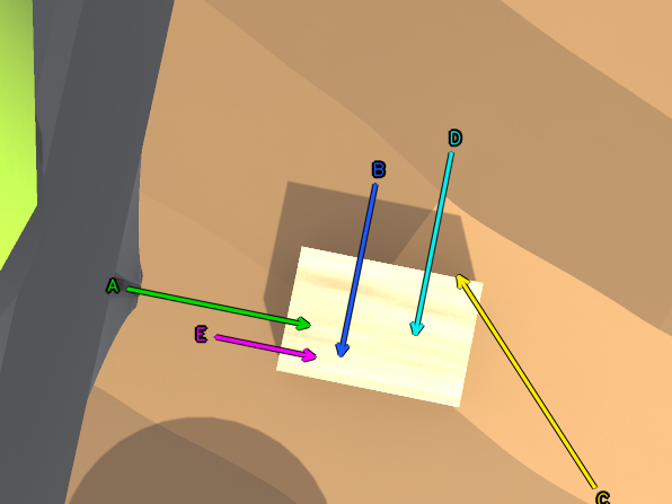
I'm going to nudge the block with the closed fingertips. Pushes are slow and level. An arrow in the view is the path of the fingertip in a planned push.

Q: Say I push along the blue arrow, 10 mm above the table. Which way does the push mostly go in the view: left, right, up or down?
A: down

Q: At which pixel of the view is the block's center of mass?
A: (379, 327)

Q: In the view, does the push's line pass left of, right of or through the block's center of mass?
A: Left of it

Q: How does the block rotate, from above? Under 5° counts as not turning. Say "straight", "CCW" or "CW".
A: CCW
